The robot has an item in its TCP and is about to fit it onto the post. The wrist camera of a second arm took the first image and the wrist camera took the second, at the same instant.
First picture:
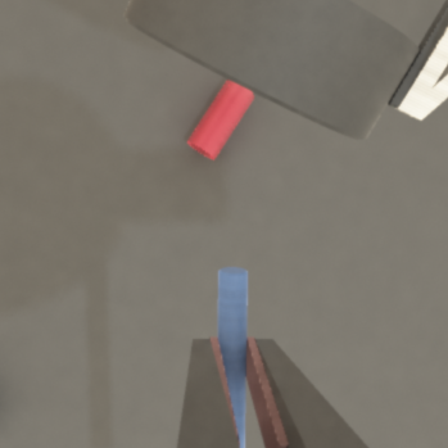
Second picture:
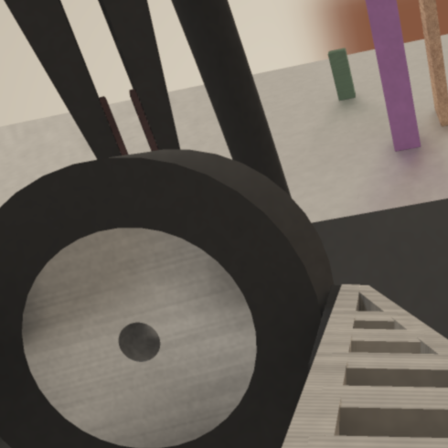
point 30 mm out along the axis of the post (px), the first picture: (235, 124)
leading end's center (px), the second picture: (188, 296)
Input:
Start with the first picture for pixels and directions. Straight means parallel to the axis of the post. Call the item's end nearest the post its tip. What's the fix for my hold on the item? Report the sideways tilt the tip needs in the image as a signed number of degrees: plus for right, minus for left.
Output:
27.1°
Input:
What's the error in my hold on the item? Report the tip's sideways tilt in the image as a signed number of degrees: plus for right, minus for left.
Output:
-27.1°
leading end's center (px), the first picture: (242, 78)
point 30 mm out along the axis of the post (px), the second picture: (182, 250)
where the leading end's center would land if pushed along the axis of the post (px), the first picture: (239, 263)
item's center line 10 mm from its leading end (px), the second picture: (166, 317)
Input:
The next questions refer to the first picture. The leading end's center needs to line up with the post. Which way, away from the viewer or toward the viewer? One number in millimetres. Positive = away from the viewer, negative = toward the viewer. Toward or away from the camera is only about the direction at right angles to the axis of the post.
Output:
-6.3
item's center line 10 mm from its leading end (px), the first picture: (265, 34)
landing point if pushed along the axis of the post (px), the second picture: (167, 243)
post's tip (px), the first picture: (233, 270)
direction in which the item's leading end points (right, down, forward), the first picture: [-0.44, 0.86, 0.25]
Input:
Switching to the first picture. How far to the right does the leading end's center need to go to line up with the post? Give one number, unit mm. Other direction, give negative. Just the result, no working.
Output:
-1.3
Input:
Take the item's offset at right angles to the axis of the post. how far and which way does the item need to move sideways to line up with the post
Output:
1.3 mm left
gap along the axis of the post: 39.6 mm
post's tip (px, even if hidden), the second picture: (167, 219)
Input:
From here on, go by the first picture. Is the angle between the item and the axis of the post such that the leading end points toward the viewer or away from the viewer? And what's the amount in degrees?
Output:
away, 6.1 degrees
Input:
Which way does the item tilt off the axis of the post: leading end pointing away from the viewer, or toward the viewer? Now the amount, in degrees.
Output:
away, 6.1 degrees
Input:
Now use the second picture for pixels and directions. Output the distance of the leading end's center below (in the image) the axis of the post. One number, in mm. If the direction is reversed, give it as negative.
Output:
6.4
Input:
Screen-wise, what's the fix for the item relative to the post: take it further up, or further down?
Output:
Take it further up on the screen.
